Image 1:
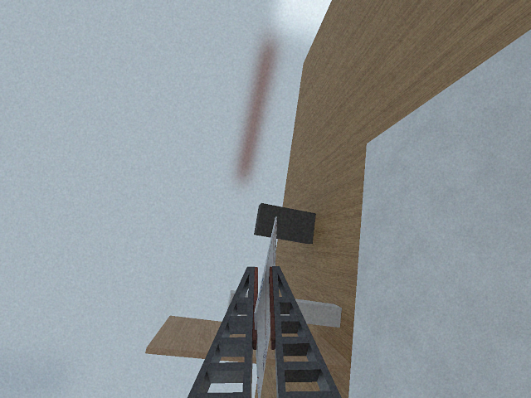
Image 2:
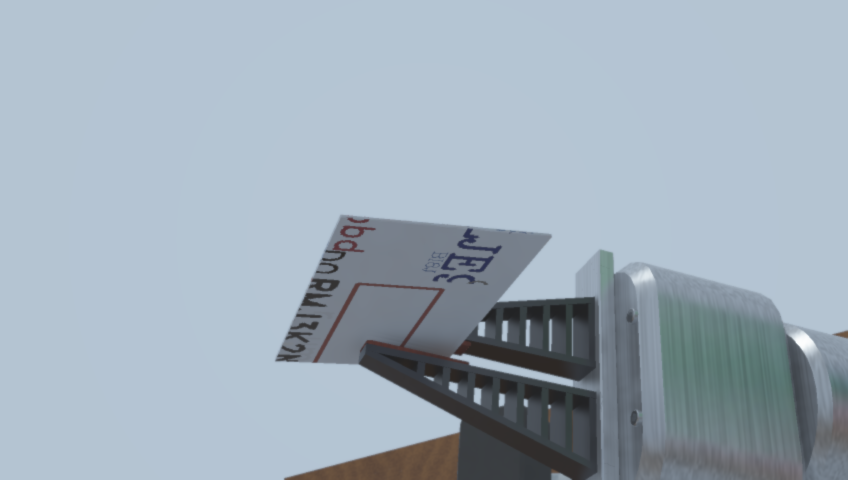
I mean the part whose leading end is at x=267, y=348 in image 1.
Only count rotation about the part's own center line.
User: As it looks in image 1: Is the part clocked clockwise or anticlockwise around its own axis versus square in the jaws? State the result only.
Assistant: clockwise
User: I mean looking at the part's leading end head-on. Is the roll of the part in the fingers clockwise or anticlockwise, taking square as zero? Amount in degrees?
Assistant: 10 deg anticlockwise
